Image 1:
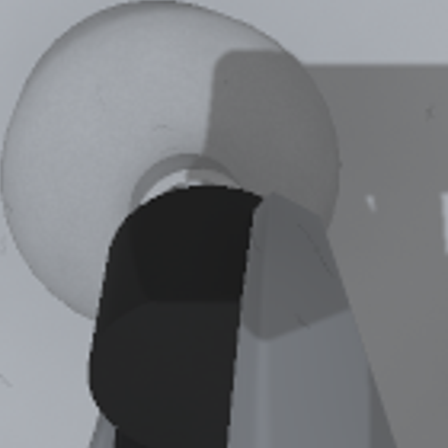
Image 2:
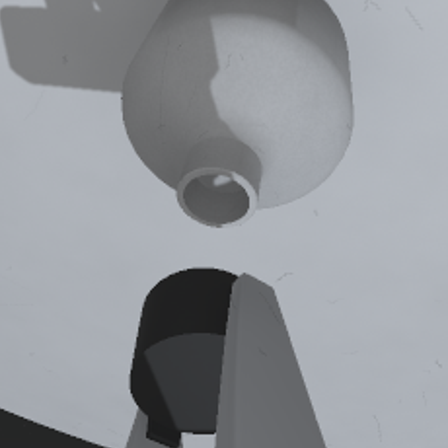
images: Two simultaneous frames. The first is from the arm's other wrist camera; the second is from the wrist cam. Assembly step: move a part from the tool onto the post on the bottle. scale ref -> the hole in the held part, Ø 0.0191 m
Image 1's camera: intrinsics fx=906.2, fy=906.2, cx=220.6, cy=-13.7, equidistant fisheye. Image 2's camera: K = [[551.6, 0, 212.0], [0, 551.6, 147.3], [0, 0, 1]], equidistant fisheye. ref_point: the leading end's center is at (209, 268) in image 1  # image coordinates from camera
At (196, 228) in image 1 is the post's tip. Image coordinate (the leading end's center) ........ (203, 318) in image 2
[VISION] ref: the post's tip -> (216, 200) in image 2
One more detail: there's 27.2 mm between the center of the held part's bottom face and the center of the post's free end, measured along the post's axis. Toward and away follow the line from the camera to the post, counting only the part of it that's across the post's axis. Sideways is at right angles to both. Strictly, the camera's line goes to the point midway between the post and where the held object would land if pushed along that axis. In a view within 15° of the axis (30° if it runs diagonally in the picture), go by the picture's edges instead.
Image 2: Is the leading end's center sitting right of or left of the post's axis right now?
right
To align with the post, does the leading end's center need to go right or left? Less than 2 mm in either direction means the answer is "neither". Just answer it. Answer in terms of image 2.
left
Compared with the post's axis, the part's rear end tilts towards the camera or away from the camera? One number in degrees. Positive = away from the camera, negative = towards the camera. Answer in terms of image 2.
-19
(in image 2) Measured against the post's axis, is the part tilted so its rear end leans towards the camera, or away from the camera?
towards
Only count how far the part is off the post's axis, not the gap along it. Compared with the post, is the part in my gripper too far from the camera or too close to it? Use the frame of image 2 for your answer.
It's too far from the camera.
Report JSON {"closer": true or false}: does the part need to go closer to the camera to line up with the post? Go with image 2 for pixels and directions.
{"closer": true}
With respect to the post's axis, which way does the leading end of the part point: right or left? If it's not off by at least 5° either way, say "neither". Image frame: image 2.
left
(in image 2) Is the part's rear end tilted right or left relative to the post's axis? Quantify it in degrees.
right, 6°
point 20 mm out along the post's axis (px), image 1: (218, 276)
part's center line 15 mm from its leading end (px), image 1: (207, 362)
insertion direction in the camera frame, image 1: [-0.16, -0.03, 0.99]
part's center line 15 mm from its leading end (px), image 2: (202, 375)
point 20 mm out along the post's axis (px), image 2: (198, 273)
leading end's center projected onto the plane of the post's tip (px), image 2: (226, 213)
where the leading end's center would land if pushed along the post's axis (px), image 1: (180, 204)
